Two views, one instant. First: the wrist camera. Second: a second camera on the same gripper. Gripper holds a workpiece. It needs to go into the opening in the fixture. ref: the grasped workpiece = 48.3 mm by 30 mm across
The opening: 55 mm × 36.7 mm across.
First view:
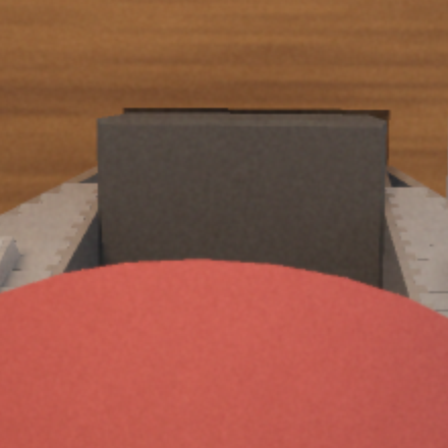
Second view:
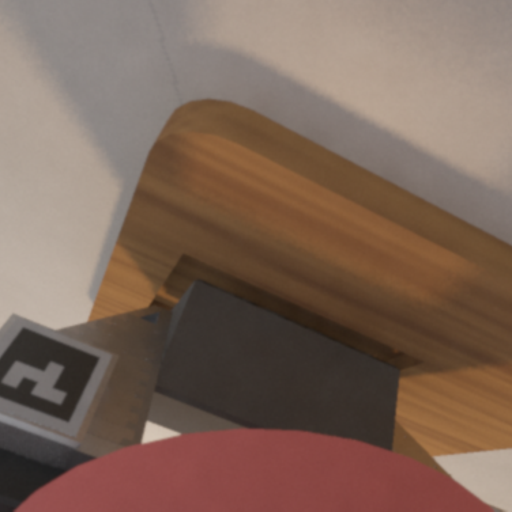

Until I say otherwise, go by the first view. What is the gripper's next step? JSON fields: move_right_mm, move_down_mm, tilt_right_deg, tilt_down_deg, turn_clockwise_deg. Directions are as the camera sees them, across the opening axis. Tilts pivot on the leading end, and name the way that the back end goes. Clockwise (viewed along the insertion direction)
{"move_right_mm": 1.4, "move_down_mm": 2.4, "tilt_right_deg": 0, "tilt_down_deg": 0, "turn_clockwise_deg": 0}
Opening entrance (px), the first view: [255, 196]
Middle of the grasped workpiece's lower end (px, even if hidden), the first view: [248, 185]
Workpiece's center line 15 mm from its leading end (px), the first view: [243, 200]
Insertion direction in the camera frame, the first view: [0.01, -0.08, 1.00]
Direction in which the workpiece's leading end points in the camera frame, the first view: [0.01, -0.08, 1.00]
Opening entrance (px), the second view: [273, 334]
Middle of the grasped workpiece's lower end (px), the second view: [274, 340]
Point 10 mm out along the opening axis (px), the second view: [261, 377]
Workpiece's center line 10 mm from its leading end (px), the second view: [262, 383]
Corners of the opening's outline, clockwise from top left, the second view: [183, 253], [424, 362], [337, 392], [145, 310]
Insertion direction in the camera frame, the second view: [0.25, -0.75, 0.61]
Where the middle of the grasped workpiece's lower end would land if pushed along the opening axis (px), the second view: [274, 339]
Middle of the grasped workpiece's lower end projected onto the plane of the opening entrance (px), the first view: [248, 185]
